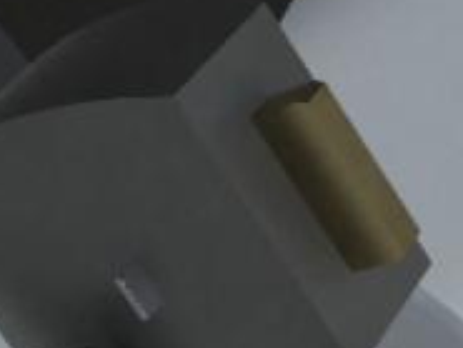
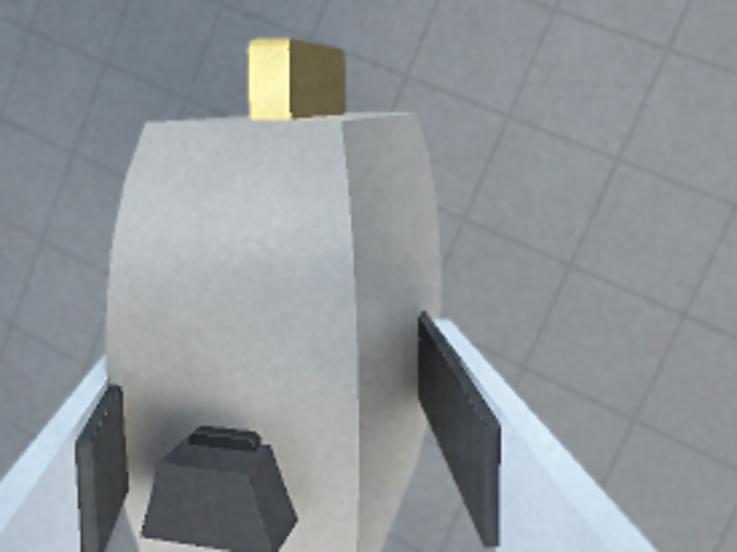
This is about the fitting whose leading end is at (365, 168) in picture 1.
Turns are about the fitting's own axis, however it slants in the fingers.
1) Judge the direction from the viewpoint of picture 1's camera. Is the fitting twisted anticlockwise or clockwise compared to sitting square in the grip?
clockwise

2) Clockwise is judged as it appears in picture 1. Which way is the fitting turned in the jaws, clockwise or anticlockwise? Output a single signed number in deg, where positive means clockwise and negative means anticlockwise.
20

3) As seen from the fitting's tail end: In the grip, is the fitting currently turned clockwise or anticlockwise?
anticlockwise

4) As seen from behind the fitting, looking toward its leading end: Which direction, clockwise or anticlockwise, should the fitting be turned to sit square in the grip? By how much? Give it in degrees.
20° clockwise
